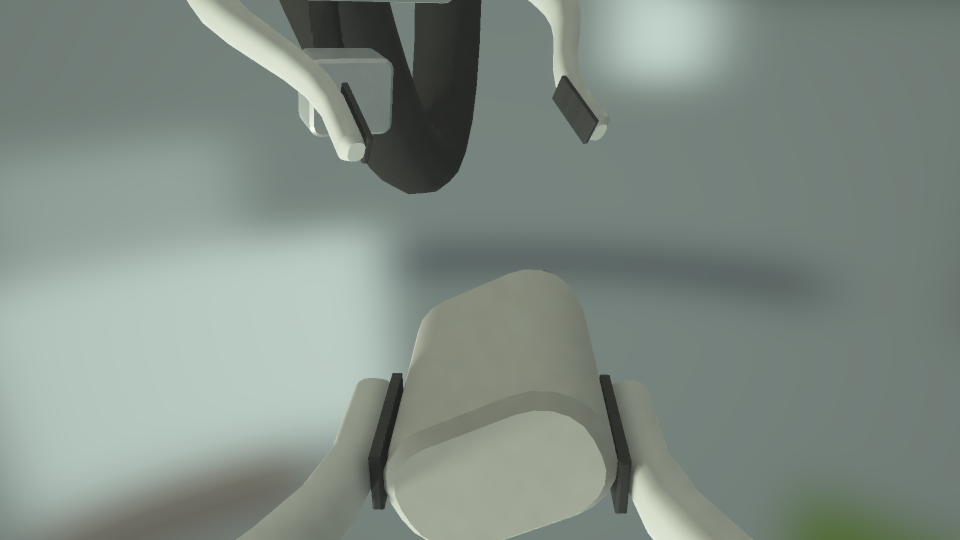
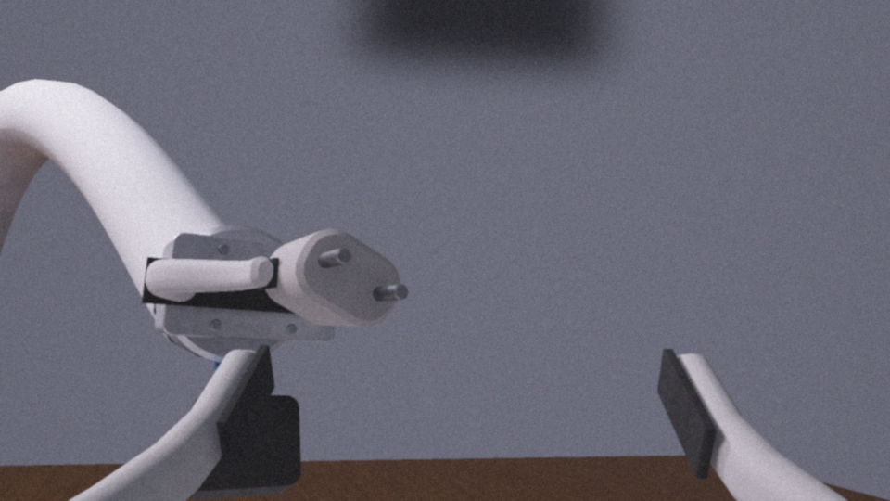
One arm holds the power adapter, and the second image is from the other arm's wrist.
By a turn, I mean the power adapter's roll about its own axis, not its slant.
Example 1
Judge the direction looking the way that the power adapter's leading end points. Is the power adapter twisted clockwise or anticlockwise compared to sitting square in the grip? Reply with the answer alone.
Anticlockwise

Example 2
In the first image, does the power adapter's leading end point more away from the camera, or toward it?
Away
